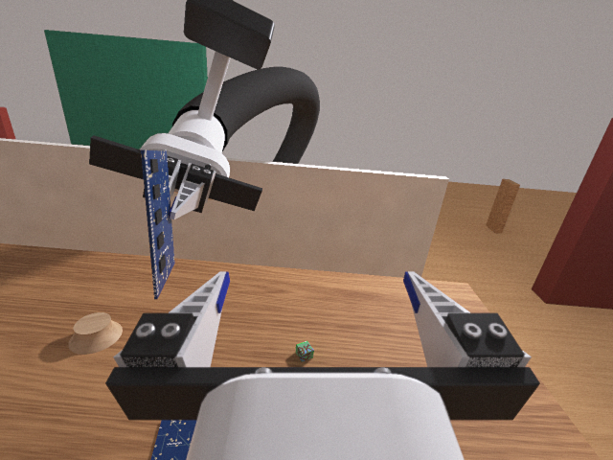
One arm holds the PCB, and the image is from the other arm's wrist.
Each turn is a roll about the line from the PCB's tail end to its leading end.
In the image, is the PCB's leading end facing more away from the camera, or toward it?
toward

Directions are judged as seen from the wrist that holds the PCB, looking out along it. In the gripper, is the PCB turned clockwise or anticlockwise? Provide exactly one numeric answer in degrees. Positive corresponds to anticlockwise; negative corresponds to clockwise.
-17
